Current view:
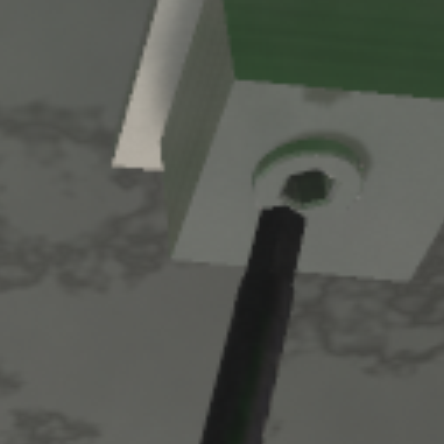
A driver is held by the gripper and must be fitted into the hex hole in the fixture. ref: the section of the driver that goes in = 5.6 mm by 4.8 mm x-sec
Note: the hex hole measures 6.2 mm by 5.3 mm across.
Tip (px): (282, 220)
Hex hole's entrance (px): (309, 189)
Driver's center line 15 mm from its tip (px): (258, 326)
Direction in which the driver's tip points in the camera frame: [0.34, -0.71, 0.62]
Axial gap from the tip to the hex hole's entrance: 9 mm
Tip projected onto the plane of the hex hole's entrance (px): (272, 157)
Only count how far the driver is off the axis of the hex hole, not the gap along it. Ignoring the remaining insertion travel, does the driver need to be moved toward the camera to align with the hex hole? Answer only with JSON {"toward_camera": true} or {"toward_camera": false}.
{"toward_camera": false}
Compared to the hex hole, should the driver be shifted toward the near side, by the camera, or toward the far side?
Toward the far side, 7 mm.
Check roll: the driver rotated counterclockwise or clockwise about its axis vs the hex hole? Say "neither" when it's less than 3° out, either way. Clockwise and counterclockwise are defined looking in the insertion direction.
Counterclockwise
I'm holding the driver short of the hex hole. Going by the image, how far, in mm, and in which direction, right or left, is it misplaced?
3 mm, left
